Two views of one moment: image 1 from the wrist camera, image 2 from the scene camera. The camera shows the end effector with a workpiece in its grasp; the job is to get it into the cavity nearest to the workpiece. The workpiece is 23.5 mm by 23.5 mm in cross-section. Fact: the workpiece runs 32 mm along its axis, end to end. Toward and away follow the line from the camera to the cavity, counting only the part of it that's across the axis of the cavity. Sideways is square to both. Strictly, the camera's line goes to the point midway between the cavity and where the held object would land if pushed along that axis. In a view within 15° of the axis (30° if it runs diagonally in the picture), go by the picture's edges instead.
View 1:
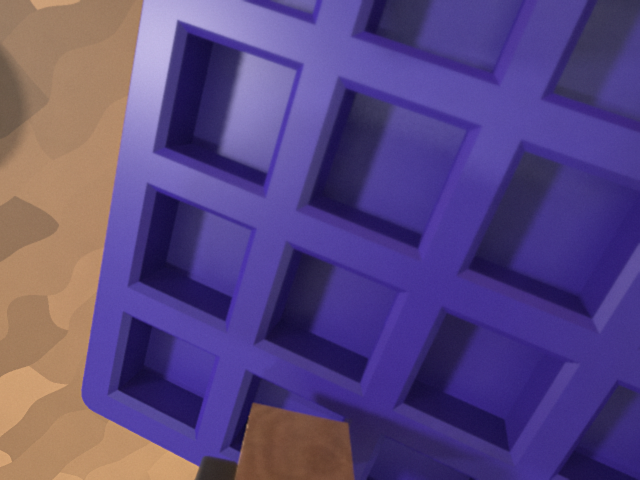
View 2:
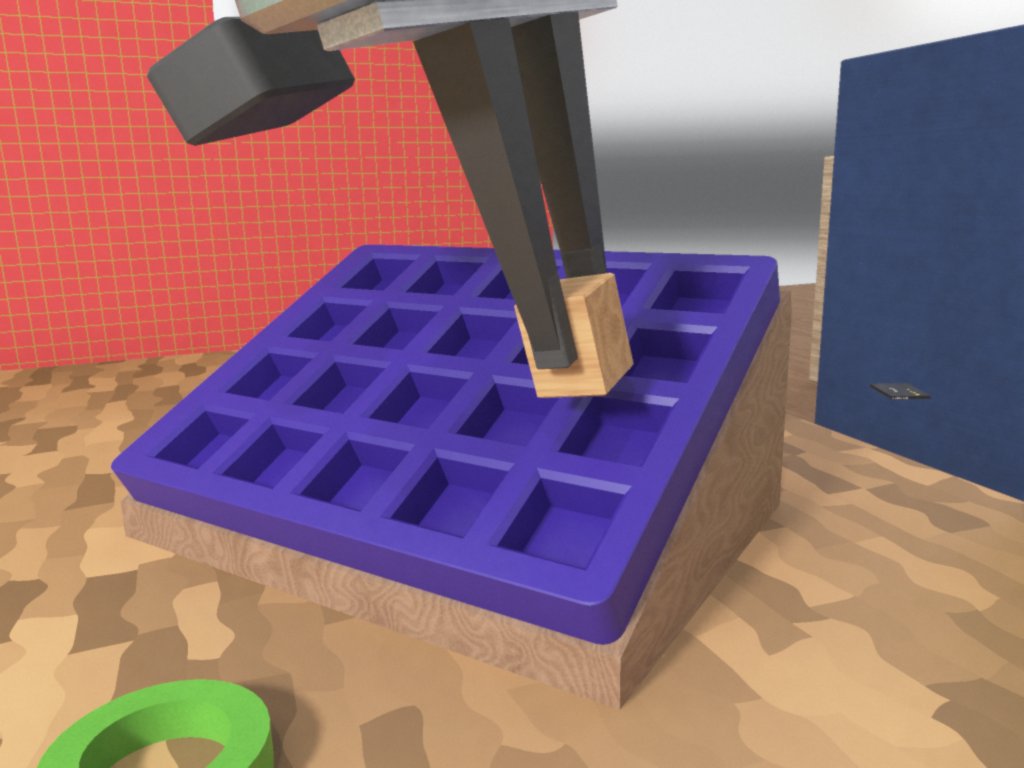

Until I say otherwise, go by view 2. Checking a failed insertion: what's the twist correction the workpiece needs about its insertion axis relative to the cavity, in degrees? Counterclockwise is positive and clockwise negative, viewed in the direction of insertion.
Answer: -4.9°
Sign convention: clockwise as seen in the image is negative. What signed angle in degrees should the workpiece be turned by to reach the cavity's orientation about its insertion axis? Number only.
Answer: -4.9
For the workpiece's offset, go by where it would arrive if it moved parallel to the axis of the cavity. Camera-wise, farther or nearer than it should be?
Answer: Farther
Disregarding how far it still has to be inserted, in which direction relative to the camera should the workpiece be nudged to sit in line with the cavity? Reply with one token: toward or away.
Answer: toward
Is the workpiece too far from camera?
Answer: Yes
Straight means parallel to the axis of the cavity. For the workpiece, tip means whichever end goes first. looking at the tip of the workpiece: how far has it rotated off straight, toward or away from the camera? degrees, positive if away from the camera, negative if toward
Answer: -16.6°
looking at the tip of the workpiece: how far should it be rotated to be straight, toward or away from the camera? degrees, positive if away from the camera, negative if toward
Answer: +16.6°
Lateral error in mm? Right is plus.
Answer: -5.2 mm
